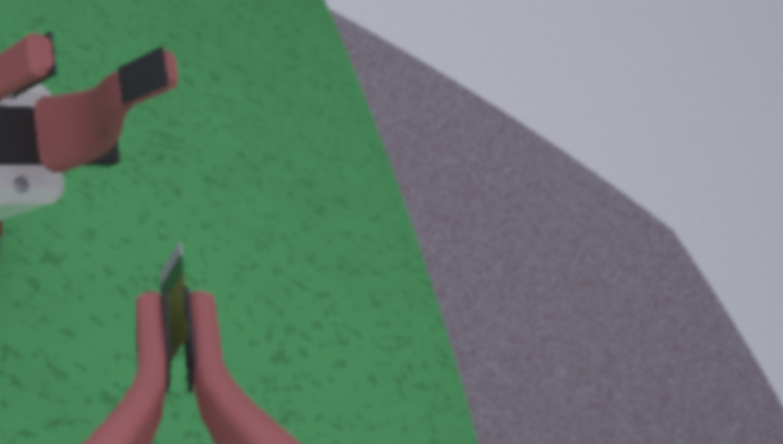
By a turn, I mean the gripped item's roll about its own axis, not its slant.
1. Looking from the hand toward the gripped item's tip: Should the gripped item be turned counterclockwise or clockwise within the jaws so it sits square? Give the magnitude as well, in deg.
24.0 degrees counterclockwise
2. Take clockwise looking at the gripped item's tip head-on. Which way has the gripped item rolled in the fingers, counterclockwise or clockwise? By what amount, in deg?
24.0 degrees counterclockwise
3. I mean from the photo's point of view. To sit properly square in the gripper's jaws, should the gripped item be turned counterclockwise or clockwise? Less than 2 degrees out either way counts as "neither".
Counterclockwise
